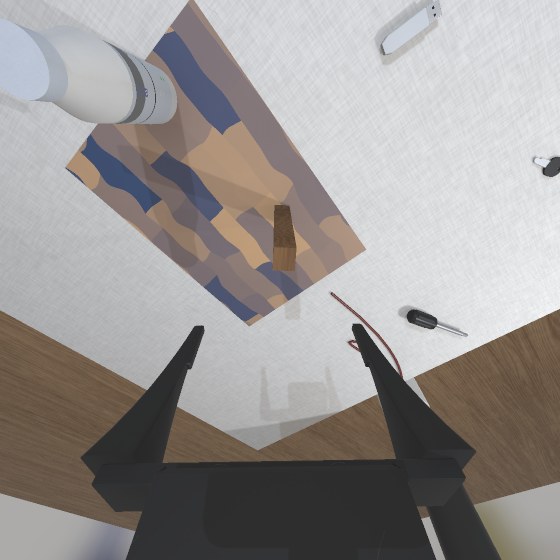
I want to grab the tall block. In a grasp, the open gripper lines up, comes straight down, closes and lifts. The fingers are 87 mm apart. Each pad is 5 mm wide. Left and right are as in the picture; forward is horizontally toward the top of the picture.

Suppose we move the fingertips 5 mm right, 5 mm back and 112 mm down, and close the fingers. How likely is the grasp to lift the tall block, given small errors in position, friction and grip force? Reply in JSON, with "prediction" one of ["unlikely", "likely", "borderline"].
{"prediction": "borderline"}
